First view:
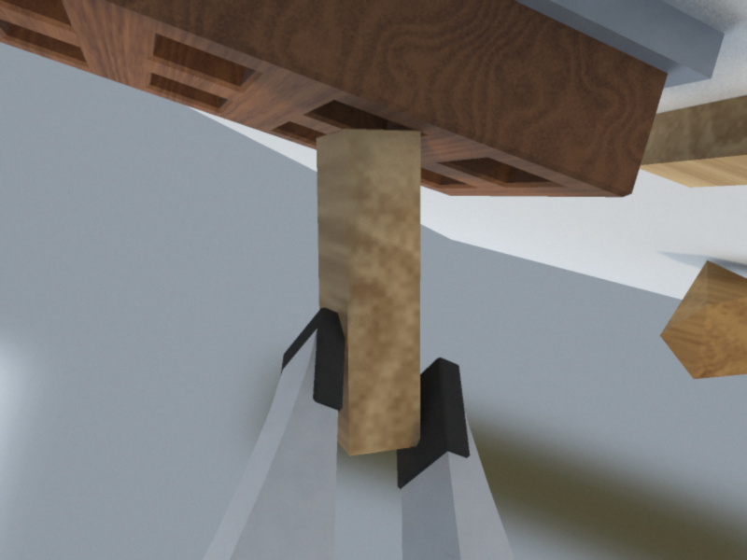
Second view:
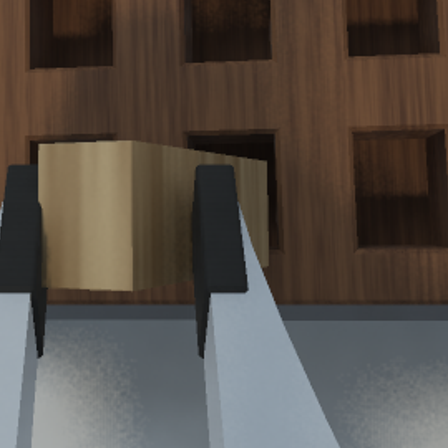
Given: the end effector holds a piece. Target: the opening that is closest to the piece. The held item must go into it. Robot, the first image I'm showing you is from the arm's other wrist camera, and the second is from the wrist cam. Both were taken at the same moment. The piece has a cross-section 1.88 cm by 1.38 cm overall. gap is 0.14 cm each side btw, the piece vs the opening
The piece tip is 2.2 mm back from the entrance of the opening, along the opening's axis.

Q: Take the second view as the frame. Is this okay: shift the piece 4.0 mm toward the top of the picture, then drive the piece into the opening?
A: No. Tilt the piece's tail end 17° right, pivoting on its tip. Then make that move, and guide it straight in.
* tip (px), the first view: (365, 134)
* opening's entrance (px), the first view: (362, 124)
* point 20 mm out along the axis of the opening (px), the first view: (332, 225)
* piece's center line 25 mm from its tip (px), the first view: (366, 269)
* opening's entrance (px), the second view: (232, 191)
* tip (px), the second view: (232, 213)
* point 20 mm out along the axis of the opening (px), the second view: (228, 188)
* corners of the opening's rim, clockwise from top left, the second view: (186, 135), (275, 133), (279, 250), (189, 250)
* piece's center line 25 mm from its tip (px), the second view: (179, 214)
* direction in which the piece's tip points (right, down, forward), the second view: [0.44, 0.11, 0.89]
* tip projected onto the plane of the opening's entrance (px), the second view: (232, 213)
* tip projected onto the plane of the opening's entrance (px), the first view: (369, 122)
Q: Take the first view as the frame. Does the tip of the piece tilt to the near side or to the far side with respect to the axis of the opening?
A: near side
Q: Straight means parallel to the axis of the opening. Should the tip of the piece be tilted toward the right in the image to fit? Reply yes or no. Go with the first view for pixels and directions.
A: yes
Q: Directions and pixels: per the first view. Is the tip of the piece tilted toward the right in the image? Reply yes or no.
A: no
